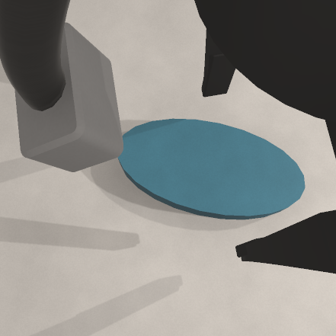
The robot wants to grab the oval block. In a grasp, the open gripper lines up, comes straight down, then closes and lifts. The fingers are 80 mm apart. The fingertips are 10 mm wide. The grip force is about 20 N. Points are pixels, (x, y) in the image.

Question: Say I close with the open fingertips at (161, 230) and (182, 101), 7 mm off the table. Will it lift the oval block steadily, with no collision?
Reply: Yes.
